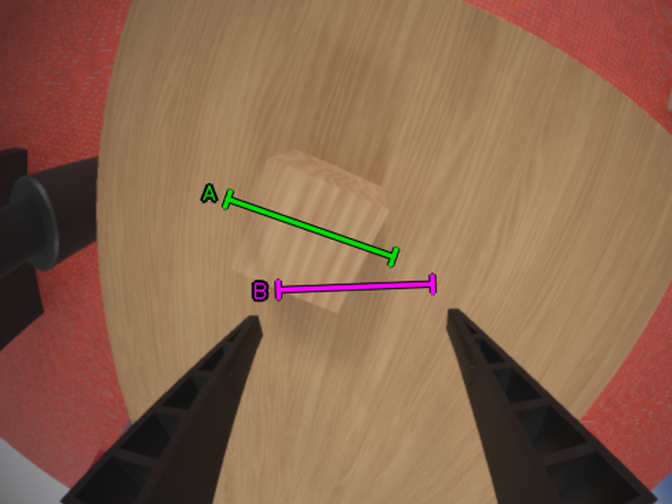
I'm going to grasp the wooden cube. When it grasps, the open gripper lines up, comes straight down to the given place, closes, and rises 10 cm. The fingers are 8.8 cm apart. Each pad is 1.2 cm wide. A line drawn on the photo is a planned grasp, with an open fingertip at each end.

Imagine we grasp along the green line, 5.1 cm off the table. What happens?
It's held firmly, and lifts cleanly.
